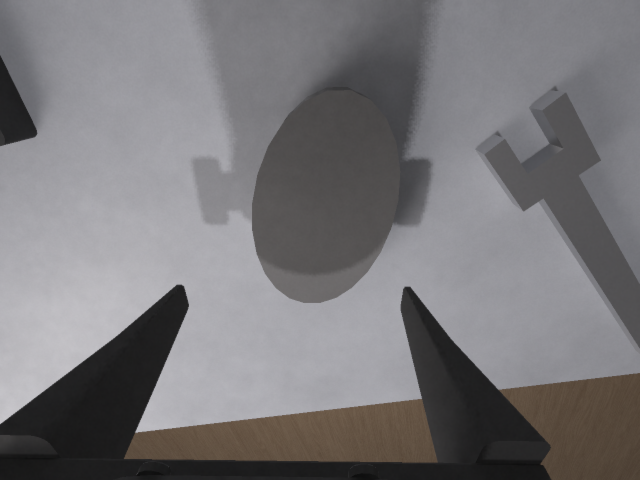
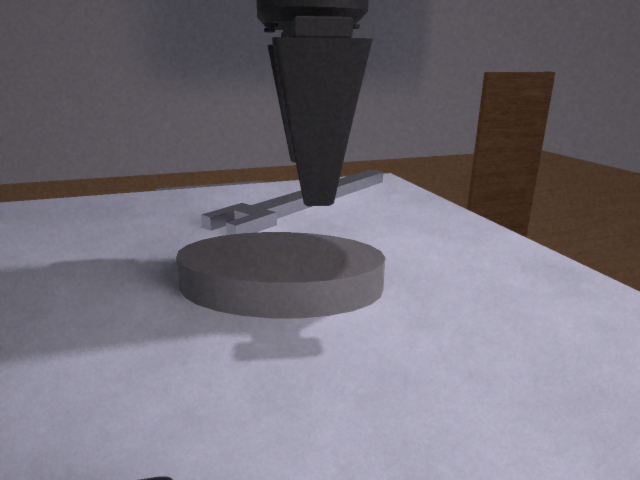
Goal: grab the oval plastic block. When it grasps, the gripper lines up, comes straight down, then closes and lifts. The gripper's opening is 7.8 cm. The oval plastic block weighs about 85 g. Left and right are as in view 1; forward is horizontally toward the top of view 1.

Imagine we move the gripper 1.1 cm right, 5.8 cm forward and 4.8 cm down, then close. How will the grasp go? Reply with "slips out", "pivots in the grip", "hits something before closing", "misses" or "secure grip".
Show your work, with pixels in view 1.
Open fingertips: [228, 107] and [421, 108]
Their height above the table: 1.0 cm
Way in: clear.
The fingers overlap it by 0.8 cm from their tips.
They meet a corner or a slope.
That's too steep for friction to hold.
Answer: slips out
